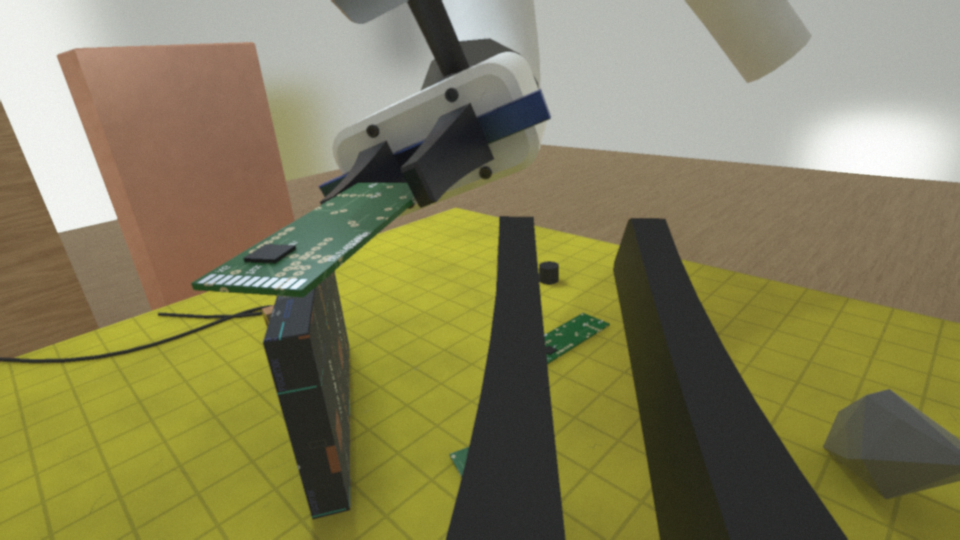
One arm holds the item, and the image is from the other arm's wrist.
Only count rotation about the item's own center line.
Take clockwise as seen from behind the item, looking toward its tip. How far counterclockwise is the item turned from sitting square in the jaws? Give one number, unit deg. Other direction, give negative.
20

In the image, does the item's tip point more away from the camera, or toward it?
toward

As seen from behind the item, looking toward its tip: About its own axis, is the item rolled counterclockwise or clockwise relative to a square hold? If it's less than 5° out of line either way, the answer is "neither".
counterclockwise

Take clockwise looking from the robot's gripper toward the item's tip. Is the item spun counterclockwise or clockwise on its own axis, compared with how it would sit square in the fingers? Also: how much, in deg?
counterclockwise, 20°
